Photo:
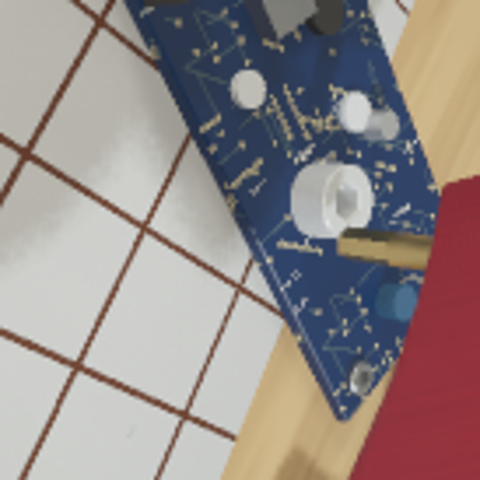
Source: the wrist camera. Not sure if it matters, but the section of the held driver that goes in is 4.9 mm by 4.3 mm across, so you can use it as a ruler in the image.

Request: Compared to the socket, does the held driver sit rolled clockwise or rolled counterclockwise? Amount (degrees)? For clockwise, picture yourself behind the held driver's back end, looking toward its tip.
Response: Unclear from this view: probably between 30 degrees clockwise and 9 degrees counterclockwise. A closer look or another angle would help.

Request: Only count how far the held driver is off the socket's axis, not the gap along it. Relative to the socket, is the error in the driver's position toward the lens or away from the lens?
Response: Toward the lens

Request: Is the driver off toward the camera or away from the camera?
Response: toward the camera

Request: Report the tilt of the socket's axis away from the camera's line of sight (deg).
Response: 49

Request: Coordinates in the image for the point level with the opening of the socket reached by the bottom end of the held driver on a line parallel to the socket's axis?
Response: (315, 239)

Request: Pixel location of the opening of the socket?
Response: (349, 201)

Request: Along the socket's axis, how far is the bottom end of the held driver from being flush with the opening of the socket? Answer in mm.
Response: 6 mm

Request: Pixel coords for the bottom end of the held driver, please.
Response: (346, 242)
